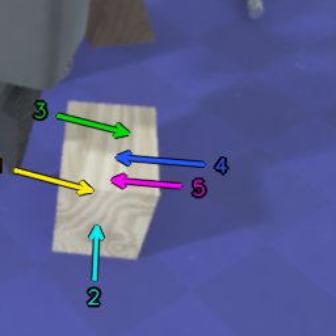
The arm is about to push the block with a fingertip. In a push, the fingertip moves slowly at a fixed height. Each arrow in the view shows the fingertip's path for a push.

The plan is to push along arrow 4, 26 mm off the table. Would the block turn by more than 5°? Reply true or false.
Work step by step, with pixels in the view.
The push goes from (203, 164) to (118, 157).
In the view, it goes mostly left.
The center of mass is at (102, 180).
The push's line passes above the center of mass.
Pushing left, above the center of mass, turns it counterclockwise.
Answer: true
